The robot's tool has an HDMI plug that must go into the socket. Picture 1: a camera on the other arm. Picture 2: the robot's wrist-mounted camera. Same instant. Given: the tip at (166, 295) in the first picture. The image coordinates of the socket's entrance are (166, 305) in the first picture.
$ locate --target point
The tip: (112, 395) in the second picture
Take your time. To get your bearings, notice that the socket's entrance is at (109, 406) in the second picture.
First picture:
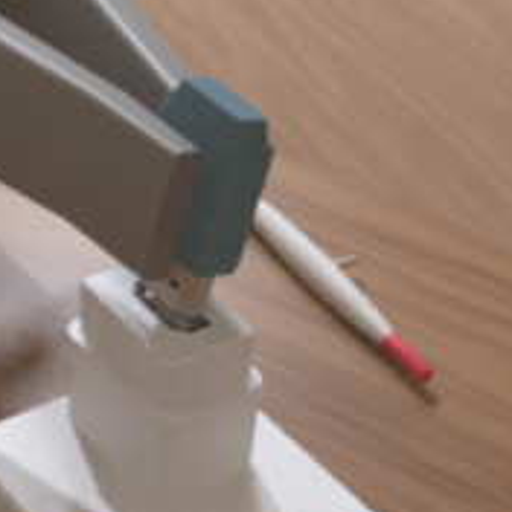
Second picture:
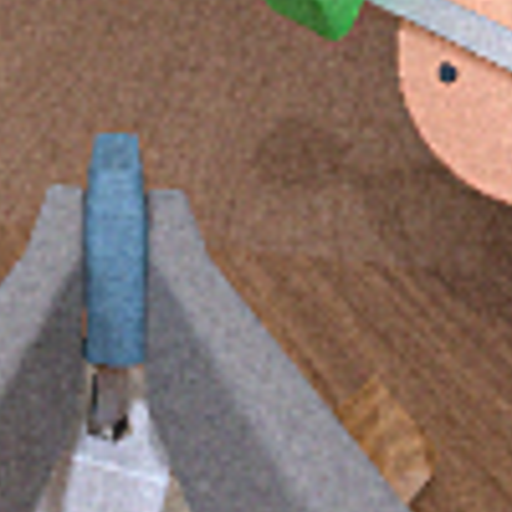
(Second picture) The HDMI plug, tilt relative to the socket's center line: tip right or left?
Right
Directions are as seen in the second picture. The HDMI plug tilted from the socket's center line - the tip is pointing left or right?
Right
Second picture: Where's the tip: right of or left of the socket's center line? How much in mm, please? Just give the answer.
0.0 mm
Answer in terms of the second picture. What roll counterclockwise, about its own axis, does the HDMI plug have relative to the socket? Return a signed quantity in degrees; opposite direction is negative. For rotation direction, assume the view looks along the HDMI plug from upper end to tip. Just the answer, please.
0
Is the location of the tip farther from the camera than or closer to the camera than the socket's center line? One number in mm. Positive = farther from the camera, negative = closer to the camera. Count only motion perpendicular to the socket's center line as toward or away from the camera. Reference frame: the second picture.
-0.2
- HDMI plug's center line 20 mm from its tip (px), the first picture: (199, 184)
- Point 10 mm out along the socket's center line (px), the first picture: (170, 254)
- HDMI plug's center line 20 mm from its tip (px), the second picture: (115, 253)
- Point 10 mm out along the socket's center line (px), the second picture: (127, 338)
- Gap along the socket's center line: 1.9 mm
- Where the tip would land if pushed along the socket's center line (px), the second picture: (109, 407)
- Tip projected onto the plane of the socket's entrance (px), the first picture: (166, 304)
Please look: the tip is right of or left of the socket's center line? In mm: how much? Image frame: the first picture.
0.1 mm left
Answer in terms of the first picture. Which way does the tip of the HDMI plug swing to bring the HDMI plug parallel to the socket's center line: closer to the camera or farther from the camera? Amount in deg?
8° farther
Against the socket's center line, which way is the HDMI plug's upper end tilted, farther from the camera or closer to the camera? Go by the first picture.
Farther
